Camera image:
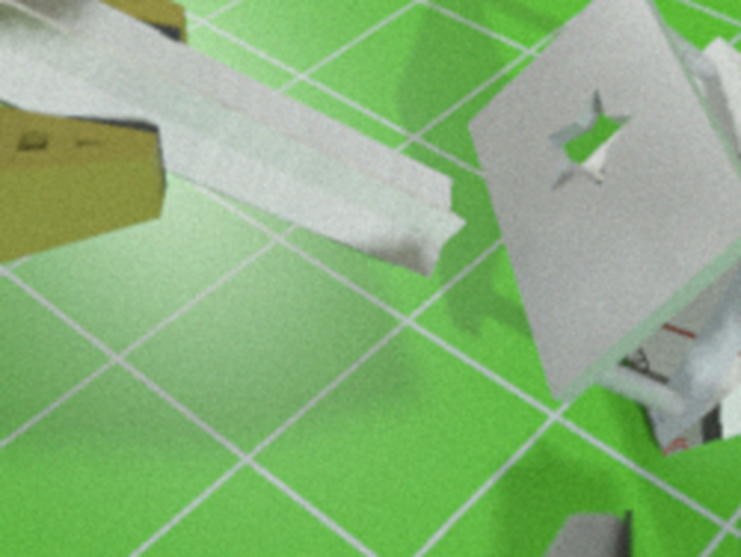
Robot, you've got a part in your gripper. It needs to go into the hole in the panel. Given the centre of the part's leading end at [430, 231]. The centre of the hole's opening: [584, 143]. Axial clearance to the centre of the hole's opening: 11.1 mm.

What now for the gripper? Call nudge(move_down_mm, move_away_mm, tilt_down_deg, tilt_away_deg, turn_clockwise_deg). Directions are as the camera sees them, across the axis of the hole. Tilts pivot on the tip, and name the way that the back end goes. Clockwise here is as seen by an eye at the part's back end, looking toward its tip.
nudge(-29.7, -14.6, -1, 1, -16)
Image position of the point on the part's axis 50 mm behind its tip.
[195, 123]
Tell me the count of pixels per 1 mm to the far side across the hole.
3.1
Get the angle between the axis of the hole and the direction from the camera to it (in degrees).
54°
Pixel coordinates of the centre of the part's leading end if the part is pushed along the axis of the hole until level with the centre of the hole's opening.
[473, 252]
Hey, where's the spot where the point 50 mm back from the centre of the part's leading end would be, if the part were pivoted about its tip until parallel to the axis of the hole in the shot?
[197, 116]
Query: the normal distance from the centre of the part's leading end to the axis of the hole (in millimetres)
33 mm
